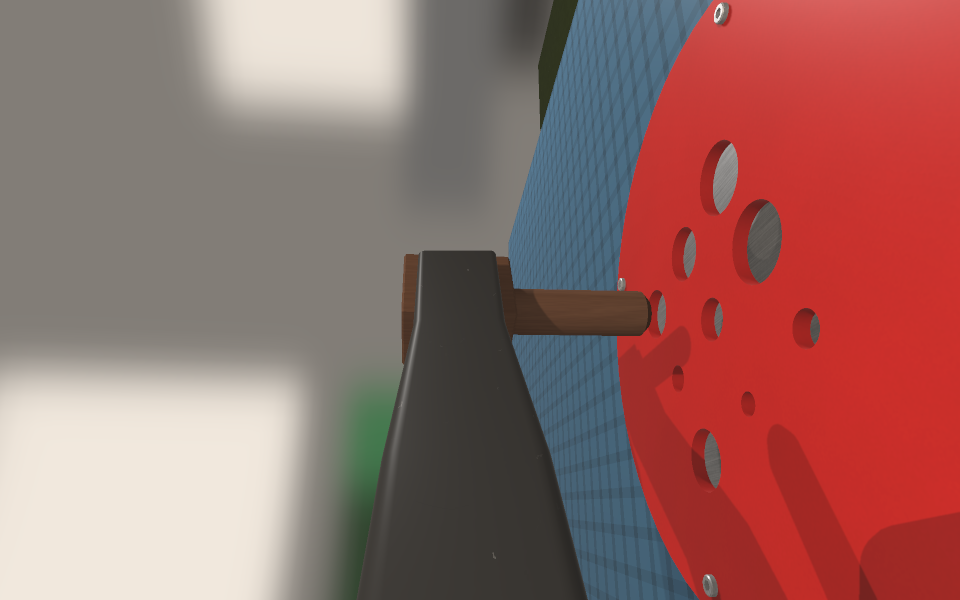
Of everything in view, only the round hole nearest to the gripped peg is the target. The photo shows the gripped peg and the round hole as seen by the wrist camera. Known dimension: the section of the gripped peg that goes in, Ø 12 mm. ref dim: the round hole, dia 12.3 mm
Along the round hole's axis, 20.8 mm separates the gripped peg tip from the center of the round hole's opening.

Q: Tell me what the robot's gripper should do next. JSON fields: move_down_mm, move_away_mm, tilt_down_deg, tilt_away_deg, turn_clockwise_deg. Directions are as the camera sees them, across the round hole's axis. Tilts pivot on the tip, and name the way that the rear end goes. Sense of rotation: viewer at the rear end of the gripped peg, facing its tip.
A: {"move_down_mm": 0.9, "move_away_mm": 4.6, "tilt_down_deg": -1, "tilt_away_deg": 2, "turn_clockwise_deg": 0}
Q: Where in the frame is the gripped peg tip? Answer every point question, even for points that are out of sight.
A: (645, 313)
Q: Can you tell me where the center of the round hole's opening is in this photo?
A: (711, 319)
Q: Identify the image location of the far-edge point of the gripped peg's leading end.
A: (639, 313)
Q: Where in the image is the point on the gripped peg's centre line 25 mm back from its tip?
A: (554, 312)
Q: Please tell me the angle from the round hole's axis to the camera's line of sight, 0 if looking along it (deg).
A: 62.8
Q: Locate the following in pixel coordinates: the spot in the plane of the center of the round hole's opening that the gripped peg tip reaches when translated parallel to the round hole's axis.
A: (720, 316)
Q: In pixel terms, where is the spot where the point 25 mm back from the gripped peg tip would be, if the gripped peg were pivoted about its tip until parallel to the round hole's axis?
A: (553, 310)
